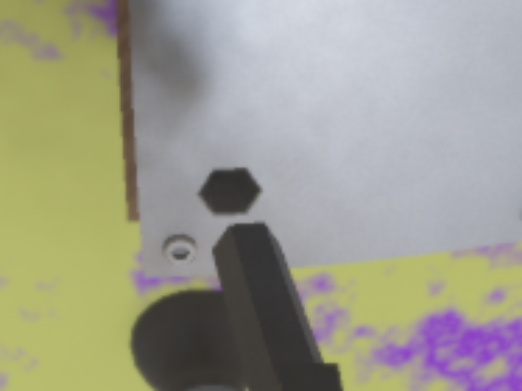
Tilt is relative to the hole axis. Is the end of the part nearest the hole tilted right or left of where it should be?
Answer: left

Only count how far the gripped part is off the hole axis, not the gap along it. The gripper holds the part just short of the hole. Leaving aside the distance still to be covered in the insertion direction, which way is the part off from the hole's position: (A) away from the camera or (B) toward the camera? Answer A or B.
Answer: B

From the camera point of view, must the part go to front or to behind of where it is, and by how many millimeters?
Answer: To behind, 9.9 mm

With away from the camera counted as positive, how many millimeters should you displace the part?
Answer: 9.9 mm
